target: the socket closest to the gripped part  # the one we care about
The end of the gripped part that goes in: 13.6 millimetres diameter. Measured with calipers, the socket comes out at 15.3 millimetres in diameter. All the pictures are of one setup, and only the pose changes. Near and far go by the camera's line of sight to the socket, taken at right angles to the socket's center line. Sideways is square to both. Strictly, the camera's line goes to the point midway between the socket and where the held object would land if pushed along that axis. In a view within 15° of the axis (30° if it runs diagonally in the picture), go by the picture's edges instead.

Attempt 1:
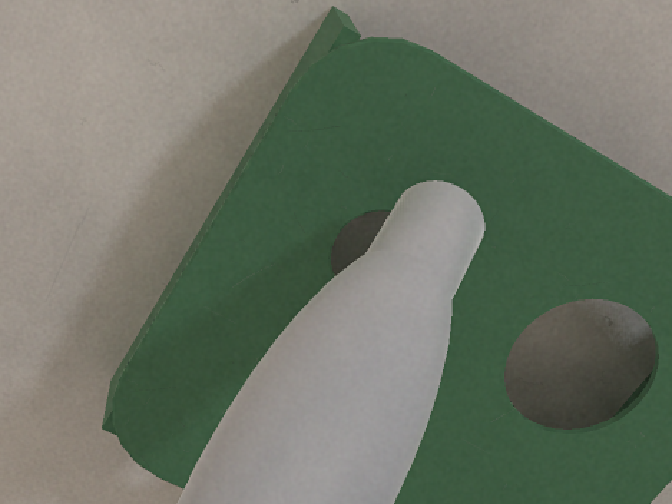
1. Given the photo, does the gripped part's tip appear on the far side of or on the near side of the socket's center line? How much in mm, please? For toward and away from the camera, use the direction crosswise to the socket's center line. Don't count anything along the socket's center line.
6 mm to the near side
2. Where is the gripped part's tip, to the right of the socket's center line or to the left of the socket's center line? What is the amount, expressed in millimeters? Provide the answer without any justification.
11 mm right
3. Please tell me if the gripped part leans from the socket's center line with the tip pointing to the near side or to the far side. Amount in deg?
3° to the near side
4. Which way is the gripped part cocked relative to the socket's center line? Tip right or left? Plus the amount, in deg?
31° right
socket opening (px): [378, 257]

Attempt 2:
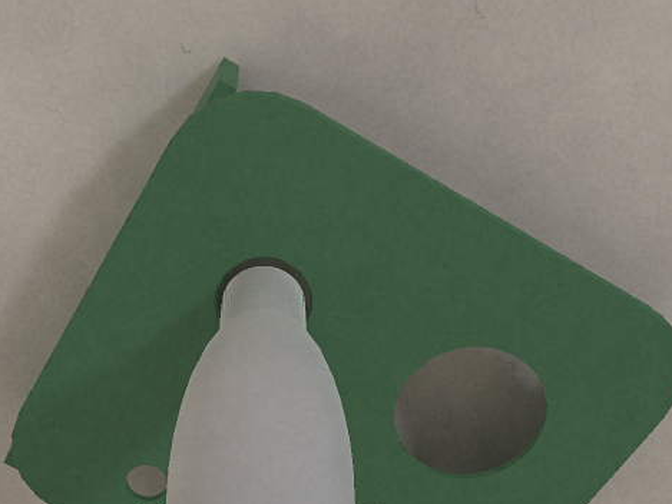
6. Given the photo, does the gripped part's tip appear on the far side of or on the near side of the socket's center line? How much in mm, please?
0 mm
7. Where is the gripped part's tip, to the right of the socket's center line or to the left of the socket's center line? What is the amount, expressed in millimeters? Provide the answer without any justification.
0 mm
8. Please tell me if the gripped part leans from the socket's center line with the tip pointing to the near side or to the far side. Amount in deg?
0°
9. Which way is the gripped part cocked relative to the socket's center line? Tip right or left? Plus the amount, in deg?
0°
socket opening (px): [263, 302]

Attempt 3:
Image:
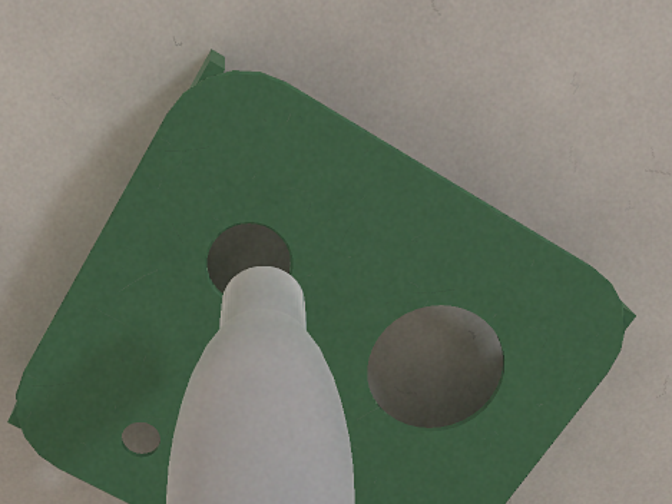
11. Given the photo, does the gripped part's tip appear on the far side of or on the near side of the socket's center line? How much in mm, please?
0 mm
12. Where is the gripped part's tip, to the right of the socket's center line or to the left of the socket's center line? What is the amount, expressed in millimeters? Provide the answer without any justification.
2 mm right
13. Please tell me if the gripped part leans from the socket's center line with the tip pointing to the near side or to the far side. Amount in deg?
4° to the near side
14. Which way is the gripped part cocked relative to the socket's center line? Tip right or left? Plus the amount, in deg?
2° right
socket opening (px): [248, 265]

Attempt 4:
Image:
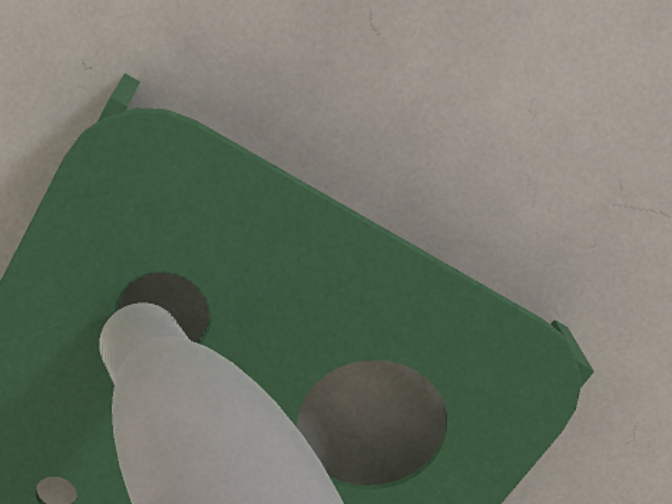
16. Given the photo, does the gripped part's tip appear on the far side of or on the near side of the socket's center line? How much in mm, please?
4 mm to the far side
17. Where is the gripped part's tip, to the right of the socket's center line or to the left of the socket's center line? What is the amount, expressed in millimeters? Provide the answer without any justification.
3 mm left
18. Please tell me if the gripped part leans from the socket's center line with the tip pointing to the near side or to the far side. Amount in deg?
10° to the far side
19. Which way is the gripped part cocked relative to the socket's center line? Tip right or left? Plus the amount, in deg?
16° left
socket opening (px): [162, 316]

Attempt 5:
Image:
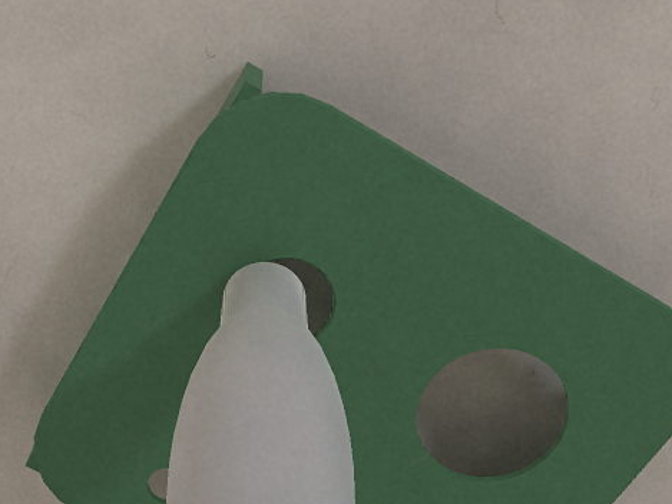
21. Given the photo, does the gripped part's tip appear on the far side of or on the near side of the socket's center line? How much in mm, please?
1 mm to the near side
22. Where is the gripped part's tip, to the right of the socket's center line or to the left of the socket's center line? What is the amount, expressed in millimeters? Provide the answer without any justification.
4 mm left
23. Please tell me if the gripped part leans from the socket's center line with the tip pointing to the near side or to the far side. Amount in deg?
2° to the near side
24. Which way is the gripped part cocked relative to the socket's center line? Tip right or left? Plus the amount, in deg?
0°
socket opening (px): [286, 303]

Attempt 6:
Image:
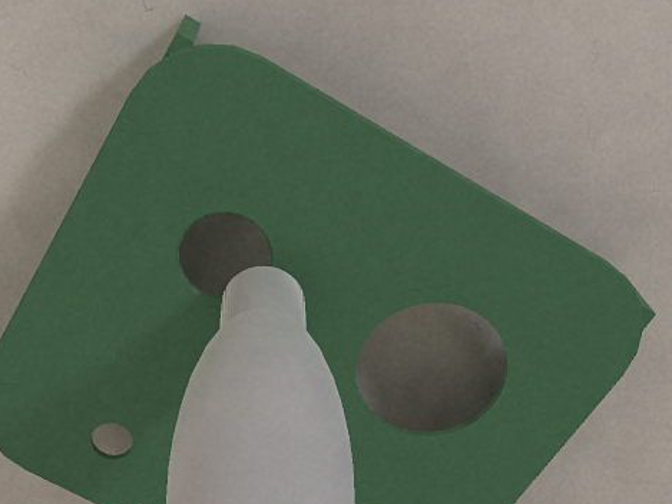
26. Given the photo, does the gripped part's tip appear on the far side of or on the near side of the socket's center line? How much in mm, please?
6 mm to the far side
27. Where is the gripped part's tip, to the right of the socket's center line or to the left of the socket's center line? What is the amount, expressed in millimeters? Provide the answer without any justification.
7 mm right
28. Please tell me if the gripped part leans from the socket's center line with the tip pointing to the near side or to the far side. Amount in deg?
0°
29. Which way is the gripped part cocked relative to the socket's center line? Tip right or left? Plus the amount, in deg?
0°
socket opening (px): [224, 258]
